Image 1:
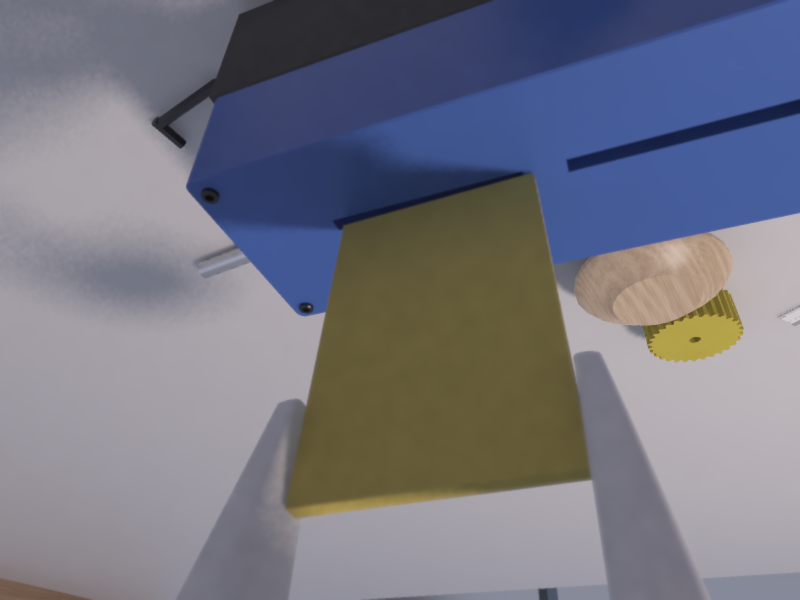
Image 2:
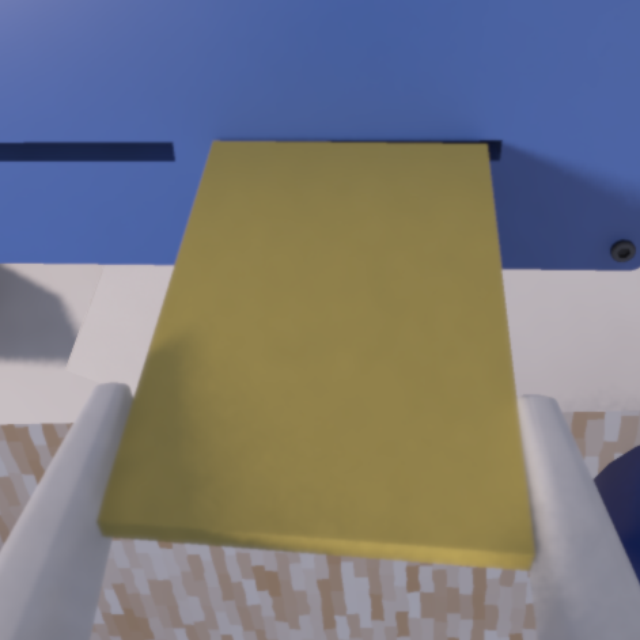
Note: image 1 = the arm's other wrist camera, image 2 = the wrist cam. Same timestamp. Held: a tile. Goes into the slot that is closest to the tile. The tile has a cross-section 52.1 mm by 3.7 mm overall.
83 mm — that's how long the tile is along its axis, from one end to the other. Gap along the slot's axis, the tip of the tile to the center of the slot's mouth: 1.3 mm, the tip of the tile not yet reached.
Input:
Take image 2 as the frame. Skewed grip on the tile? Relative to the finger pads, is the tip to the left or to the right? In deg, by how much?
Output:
Right, 2°
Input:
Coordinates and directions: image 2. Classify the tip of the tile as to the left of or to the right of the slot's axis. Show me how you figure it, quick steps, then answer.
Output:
Tip at (347, 149), slot at (361, 151)
Gap along the axis ≈ 1.3 mm
Pushed straight in, it lands at (347, 147)
Its miss has a component of 14.9 px to the left
Scale that way ≈ 5.19 px/mm
Offset = 14.9 / 5.19 = 2.9 mm
So: Left
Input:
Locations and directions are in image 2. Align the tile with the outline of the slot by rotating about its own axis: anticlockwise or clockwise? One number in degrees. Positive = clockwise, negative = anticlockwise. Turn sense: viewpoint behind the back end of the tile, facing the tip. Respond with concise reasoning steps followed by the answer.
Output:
Across its tip, its midline runs from (214, 148) to (486, 151)
Matched to the slot, that would run from (214, 148) to (486, 151)
So it's rolled about 0°
So: 0
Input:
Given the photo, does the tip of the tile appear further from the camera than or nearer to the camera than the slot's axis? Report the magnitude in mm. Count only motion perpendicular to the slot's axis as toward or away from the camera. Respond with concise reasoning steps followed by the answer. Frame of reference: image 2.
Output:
Image 2: tip at (347, 149), slot at (361, 151)
Image 1: tip at (436, 205), slot at (425, 202)
Let g be the gap along the axis, d the offset away from image 2's camera, and s the offset to the right in image 2
s ≈ -2.9 mm
In image 2 it looks -0.2 mm out along the axis: 0.42 g + 0.91 d + 0.02 s = -0.2
In image 1 it looks 0.8 mm out along the axis: 0.7 g - 0.68 d + 0.22 s = 0.8
Solving: g = 1.3 mm, d = -0.8 mm
So: Nearer, 0.8 mm
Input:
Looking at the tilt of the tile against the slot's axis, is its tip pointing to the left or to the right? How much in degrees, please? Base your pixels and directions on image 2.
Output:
Right, 2°
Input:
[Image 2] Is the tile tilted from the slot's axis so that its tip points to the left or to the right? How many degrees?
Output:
Right, 2°
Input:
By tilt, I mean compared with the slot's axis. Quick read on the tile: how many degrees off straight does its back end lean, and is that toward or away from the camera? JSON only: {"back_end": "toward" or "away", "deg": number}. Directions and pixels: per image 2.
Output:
{"back_end": "away", "deg": 10}
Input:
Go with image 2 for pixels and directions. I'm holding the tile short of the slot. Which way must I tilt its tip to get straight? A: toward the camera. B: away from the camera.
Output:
B
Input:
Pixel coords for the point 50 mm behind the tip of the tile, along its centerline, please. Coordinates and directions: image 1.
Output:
(433, 347)
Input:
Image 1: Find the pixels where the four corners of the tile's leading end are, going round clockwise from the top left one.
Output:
(343, 225), (533, 172), (536, 184), (349, 235)
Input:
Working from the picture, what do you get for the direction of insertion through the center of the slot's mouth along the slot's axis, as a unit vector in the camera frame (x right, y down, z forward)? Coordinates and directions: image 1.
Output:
[0.03, -0.80, 0.60]
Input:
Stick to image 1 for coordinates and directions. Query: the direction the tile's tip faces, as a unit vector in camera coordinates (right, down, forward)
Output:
[0.06, -0.69, 0.72]
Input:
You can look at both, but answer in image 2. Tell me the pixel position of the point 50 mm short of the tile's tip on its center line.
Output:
(327, 343)
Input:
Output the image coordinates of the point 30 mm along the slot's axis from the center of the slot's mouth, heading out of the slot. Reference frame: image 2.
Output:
(360, 229)
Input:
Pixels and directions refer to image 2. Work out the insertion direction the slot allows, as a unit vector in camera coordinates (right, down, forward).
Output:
[0.10, -0.56, 0.82]
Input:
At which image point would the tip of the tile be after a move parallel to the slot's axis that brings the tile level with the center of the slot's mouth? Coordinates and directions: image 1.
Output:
(436, 202)
